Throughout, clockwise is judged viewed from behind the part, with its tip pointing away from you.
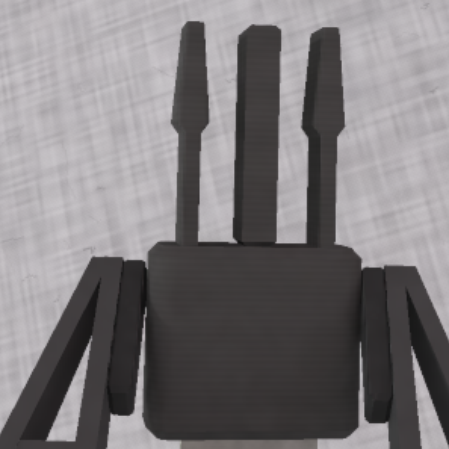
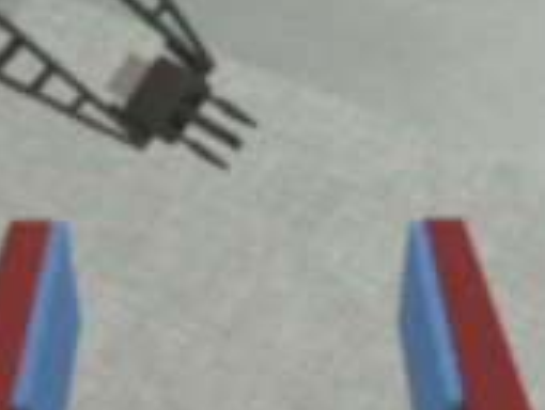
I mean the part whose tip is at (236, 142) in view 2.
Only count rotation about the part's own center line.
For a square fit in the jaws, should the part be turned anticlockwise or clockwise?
anticlockwise
